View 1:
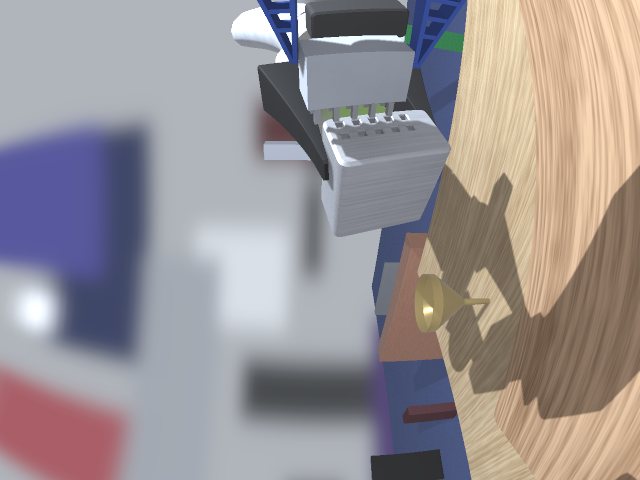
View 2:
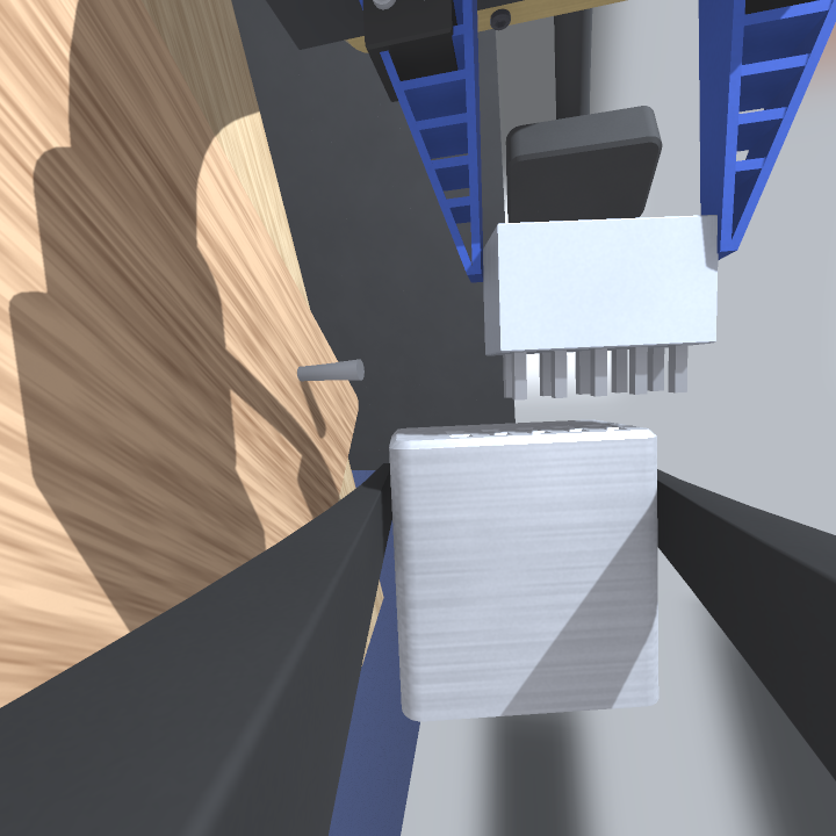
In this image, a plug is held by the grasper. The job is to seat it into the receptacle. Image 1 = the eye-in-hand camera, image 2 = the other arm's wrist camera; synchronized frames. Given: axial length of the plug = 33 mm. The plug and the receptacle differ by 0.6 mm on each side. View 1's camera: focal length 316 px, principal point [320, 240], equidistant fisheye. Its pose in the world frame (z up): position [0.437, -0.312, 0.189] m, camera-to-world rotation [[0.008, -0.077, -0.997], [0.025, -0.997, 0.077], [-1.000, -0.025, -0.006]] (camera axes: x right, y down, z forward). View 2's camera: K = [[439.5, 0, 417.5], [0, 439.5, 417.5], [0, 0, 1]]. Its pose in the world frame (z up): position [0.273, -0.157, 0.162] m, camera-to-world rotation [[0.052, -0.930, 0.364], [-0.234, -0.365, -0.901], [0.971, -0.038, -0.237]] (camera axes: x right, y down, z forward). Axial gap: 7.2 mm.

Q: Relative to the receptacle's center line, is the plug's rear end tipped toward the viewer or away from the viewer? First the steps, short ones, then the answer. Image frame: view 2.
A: Leading end at [590, 394]
30 mm back along its center line: [589, 247]
If it were straight, that would be at [588, 249]
The difference has a component of 1.4 px toward the viewer
At about 1.44 px/mm, that's 1.4 / 1.44 = 1.0 mm
Its rear end leans asin(1.0 / 30) = 2° that way, so its leading end points away from the viewer
Final answer: toward
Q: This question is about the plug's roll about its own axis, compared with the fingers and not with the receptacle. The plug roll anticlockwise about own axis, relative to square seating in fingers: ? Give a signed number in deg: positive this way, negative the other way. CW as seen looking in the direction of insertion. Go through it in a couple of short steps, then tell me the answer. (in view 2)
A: Across its leading end, its midline runs from [509, 398] to [671, 391]
Square in the fingers, that would run from [507, 397] to [680, 392]
So it's rolled about 13° anticlockwise
Final answer: 13
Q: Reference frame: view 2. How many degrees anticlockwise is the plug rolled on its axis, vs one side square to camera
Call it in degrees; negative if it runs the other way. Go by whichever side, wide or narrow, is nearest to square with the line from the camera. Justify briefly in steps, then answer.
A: Across its leading end, its midline runs from [509, 398] to [671, 391]
Square to the camera, that would run from [508, 396] to [684, 392]
So it's rolled about 22° anticlockwise
Final answer: 22
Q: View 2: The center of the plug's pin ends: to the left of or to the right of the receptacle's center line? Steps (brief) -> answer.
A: Leading end at [590, 394], receptacle at [532, 430]
Gap along the axis ≈ 7.2 mm
Pushed straight in, it lands at [591, 428]
Its miss has a component of 59.0 px to the right
Scale that way ≈ 4.92 px/mm
Offset = 59.0 / 4.92 = 12.0 mm
Final answer: right
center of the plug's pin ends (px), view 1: [351, 112]
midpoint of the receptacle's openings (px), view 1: [376, 125]
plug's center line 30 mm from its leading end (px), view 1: [355, 50]
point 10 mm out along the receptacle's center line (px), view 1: [379, 107]
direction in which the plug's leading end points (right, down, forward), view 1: [0.00, 0.53, 0.85]
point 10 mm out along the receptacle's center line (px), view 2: [531, 384]
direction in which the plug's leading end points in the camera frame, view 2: [0.04, 0.99, 0.10]
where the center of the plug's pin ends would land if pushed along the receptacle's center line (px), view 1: [349, 125]
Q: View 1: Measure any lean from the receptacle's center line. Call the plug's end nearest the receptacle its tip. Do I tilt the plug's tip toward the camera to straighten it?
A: No.
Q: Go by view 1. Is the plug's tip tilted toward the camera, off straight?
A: Yes.
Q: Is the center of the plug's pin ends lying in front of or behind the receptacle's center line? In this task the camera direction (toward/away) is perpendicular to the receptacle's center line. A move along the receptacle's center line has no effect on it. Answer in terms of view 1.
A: in front
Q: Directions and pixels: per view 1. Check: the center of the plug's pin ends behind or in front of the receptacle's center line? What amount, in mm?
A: in front, 2.8 mm
